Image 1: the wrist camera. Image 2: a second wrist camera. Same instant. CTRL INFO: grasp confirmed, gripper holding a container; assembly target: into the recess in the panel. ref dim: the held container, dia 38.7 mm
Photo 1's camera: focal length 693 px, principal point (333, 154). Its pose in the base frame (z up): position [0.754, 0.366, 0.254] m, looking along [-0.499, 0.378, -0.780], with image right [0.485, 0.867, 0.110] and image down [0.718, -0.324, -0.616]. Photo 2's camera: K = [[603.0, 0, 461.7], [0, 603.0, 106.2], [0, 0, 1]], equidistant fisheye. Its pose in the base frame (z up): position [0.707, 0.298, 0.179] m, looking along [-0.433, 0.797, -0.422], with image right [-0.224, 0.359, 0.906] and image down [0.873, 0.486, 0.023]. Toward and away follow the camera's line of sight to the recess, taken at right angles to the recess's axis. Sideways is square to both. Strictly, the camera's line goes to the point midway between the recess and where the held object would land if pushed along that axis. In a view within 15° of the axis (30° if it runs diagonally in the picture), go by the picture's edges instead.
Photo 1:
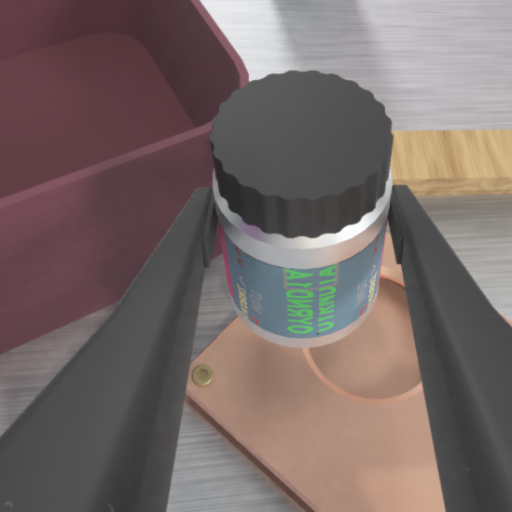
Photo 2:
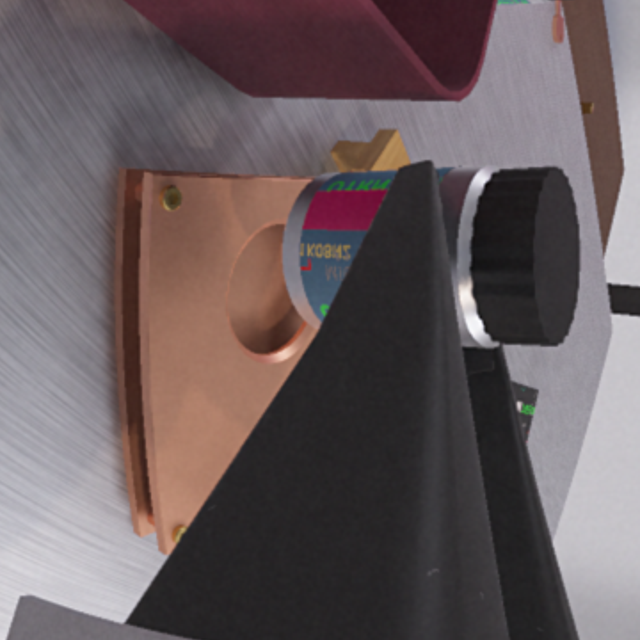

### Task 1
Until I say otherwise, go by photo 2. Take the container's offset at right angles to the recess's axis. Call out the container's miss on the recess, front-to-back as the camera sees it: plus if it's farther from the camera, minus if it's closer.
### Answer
-18 mm
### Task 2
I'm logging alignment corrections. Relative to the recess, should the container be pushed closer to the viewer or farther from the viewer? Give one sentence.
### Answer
It should be pushed farther from the viewer.
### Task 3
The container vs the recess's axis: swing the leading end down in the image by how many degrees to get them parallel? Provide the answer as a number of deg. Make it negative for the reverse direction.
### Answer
-6
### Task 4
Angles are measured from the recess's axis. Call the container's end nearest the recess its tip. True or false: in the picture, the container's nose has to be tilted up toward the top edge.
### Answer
True
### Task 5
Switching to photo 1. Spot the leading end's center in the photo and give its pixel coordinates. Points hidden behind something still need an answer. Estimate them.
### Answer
(303, 283)
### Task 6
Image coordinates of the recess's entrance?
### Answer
(373, 329)
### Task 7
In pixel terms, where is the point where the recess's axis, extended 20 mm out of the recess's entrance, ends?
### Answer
(384, 299)
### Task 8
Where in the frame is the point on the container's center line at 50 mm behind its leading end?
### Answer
(302, 153)
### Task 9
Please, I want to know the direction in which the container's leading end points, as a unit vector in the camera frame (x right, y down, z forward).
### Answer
[-0.03, 0.68, 0.73]
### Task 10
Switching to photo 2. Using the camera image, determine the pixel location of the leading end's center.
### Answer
(328, 252)
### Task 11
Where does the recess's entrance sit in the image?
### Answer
(280, 291)
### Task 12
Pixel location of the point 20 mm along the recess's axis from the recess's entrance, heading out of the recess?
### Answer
(335, 305)
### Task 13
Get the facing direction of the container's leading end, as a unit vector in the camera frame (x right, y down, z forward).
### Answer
[-0.91, 0.09, 0.40]
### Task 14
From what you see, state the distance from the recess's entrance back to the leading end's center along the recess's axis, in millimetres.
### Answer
28 mm
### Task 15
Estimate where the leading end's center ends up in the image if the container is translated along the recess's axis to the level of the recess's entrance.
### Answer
(248, 235)
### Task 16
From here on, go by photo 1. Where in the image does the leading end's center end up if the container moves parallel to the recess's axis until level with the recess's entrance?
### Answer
(296, 327)
